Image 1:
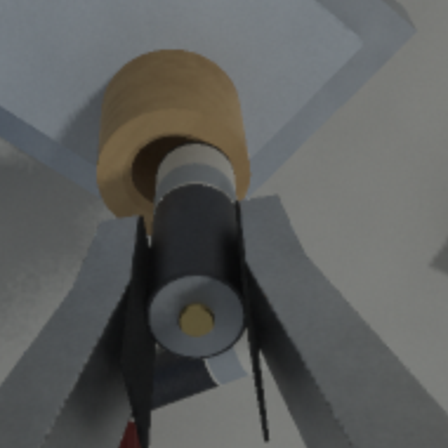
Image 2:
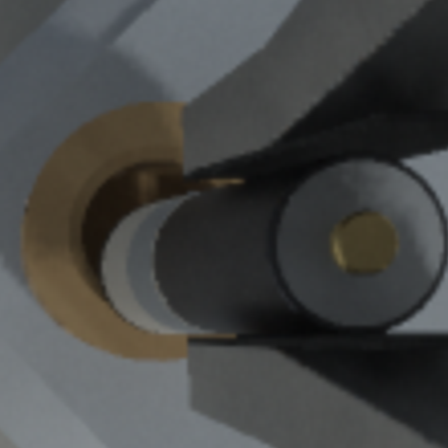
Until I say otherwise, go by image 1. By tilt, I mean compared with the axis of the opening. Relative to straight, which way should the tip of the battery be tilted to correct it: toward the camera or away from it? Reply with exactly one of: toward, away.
toward
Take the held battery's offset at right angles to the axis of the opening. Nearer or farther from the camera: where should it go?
farther
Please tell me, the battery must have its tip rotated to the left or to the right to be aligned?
To the left.
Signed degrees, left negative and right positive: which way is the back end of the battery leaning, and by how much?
-2°
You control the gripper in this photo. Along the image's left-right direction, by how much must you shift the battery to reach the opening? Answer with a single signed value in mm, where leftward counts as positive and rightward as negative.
+4 mm
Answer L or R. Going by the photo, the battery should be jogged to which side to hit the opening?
L
